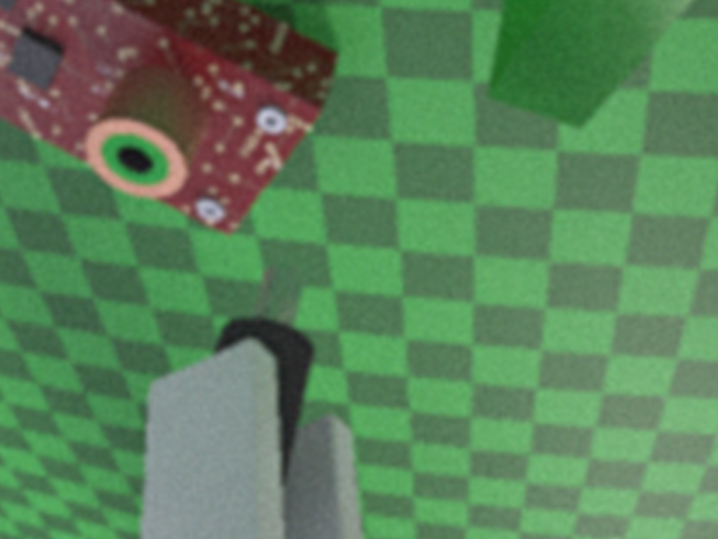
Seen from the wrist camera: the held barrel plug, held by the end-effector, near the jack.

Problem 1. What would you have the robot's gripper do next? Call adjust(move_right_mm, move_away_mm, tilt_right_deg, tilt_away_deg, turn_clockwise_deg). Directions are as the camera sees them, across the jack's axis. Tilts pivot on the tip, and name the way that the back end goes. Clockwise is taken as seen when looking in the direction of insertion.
adjust(-24.6, 7.3, -3, -2, 0)

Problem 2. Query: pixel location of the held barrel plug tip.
[285, 273]

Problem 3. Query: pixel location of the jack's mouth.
[134, 159]

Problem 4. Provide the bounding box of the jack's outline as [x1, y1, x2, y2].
[116, 145, 154, 174]

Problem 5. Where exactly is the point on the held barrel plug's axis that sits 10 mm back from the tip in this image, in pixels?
[268, 337]

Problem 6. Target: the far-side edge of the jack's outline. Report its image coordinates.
[131, 172]

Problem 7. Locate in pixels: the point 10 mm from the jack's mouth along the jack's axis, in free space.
[110, 209]

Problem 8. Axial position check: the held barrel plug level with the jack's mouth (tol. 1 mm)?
No

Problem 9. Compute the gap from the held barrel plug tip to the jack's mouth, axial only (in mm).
14.6

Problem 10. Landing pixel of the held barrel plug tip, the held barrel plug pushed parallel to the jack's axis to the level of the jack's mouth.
[310, 193]

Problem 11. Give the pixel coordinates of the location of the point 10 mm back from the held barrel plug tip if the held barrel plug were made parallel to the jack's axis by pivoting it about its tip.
[266, 334]
